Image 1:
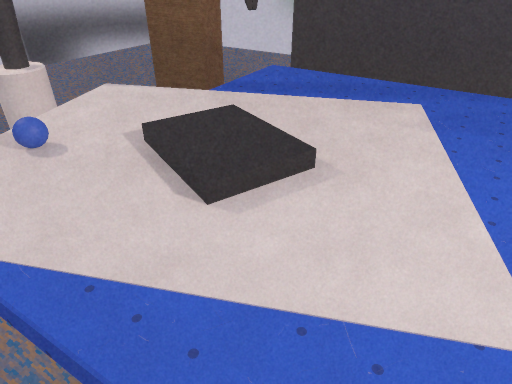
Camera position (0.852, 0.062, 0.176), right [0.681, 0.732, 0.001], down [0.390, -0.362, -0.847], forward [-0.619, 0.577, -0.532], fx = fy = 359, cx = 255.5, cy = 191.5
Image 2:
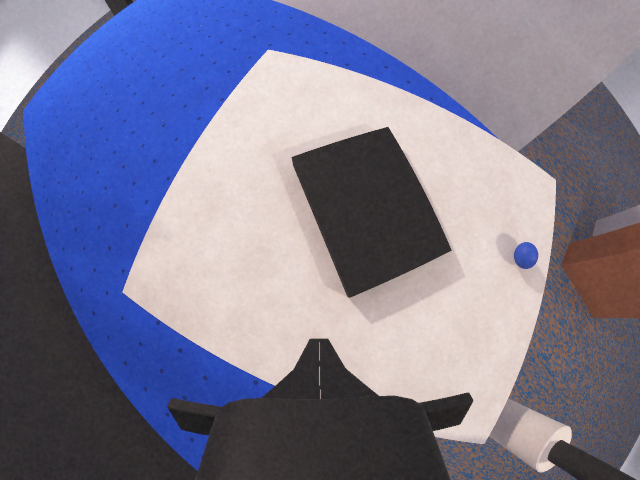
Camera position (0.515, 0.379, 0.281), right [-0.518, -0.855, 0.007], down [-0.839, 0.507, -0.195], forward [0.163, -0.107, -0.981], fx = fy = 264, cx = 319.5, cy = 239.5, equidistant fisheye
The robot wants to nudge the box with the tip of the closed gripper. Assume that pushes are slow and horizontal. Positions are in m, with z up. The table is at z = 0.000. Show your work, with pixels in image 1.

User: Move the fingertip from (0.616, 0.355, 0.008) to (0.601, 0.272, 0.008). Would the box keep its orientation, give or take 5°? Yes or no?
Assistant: Center of mass: (223, 144)
Path: (304, 142) to (238, 160)
Looking along the push, its line passes 0.038 m left of the center of mass.
Pushing on the left turns it clockwise.
Answer: No
